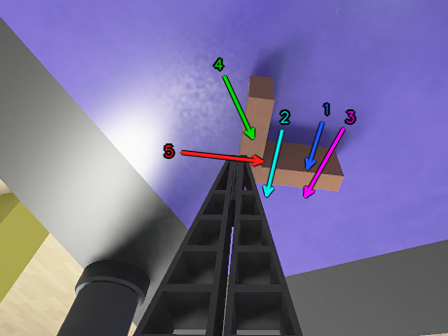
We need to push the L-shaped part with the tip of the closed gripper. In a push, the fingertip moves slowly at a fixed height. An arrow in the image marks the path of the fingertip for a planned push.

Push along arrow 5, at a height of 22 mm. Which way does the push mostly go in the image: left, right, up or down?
right

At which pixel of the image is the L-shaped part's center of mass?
[274, 146]

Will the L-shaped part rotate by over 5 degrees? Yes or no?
Yes
